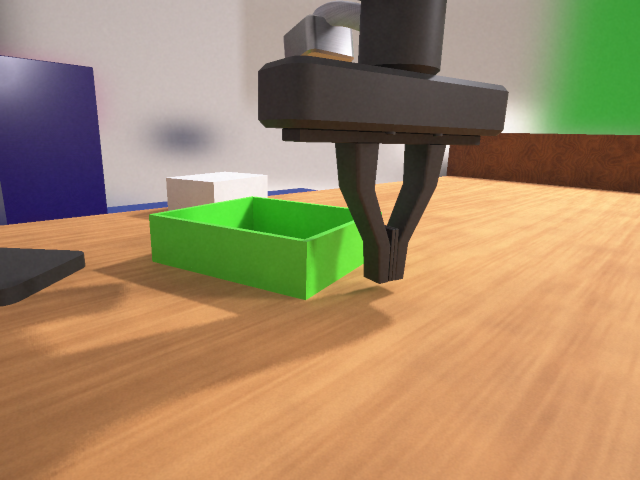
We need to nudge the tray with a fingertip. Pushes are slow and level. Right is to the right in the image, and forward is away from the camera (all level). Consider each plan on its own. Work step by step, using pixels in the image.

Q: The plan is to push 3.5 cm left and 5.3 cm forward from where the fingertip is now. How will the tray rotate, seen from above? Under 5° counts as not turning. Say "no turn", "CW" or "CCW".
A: Center of mass: (272, 243)
Path: (383, 277) to (324, 251)
Looking along the push, its line passes 2.9 cm right of the center of mass.
Pushing on the right turns it counterclockwise.
Answer: CCW

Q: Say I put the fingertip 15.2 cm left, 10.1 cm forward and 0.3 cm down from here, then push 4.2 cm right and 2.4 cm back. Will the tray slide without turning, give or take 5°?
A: Center of mass: (272, 243)
Path: (183, 235) to (228, 243)
Looking along the push, its line passes 0.2 cm right of the center of mass.
That leaves almost no lever to turn it.
Answer: Yes.

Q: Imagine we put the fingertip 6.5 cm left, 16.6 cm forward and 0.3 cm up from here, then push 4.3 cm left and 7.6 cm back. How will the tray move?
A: Center of mass: (272, 243)
Path: (292, 216) to (233, 232)
Looking along the push, its line passes 4.6 cm right of the center of mass.
Pushing on the right turns it counterclockwise.
Answer: It slides, and turns counterclockwise by about 30° (seen from above).
